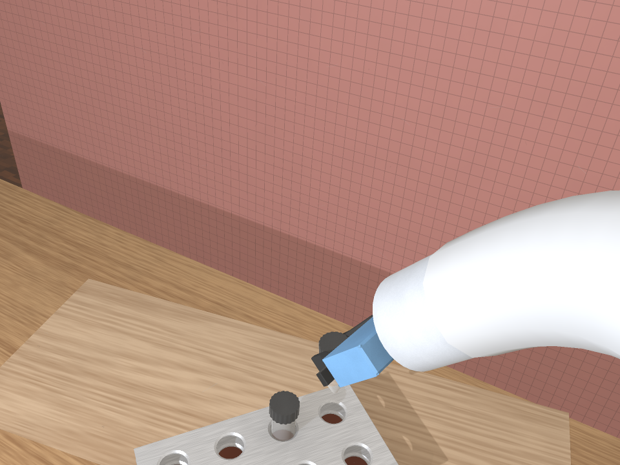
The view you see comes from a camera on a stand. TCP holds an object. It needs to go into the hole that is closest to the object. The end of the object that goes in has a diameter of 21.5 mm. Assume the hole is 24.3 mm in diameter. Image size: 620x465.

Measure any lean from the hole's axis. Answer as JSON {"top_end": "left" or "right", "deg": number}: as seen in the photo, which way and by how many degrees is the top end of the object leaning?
{"top_end": "left", "deg": 5}

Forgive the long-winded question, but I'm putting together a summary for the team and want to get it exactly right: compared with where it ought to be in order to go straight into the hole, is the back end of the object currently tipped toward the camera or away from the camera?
Toward

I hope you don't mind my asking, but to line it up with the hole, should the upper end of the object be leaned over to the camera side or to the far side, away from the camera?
Far side
